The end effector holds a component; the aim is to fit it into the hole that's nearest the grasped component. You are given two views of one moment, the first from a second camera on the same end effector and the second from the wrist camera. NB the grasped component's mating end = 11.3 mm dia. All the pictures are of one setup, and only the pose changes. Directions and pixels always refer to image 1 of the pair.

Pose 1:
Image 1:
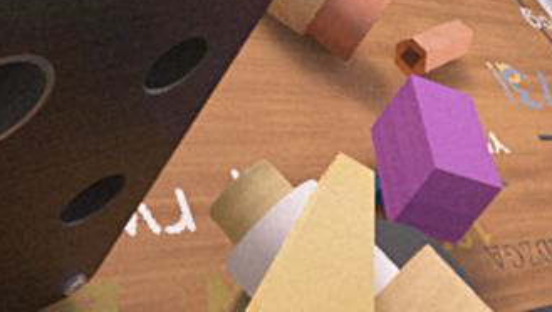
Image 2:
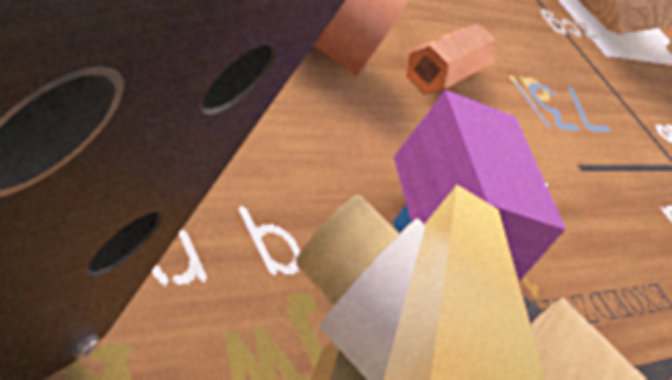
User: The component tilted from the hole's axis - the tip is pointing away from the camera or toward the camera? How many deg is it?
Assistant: toward, 5 deg
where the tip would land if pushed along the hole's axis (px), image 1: x=155, y=81

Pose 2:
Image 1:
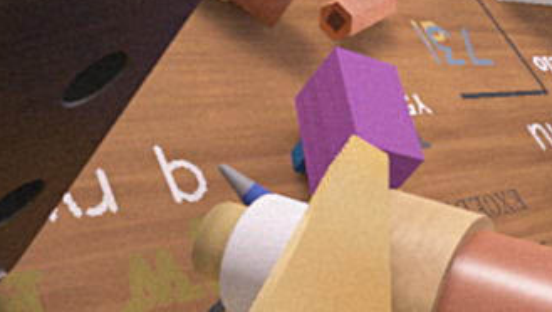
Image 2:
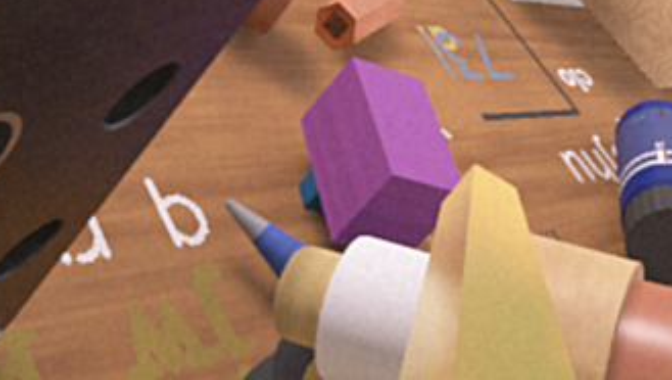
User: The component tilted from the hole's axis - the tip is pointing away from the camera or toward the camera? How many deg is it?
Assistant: away, 24 deg
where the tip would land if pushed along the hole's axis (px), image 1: x=93, y=89

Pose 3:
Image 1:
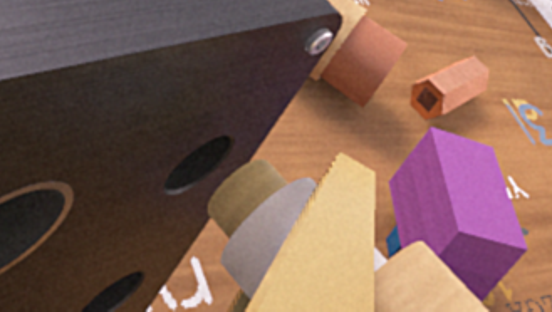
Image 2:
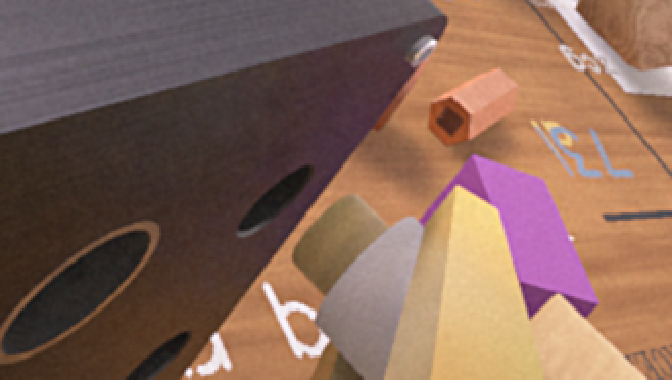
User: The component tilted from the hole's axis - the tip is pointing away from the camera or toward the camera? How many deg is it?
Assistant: away, 2 deg
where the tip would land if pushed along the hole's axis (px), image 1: x=213, y=155

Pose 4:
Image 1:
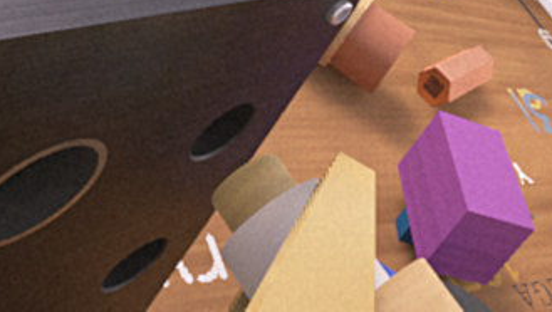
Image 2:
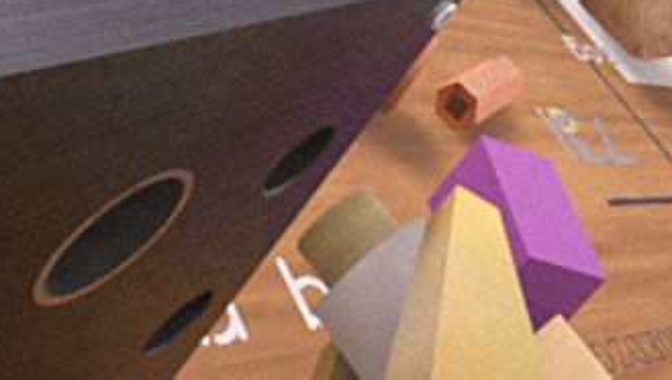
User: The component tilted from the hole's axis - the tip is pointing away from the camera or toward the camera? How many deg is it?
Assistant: toward, 3 deg
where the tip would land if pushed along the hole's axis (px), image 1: x=210, y=135
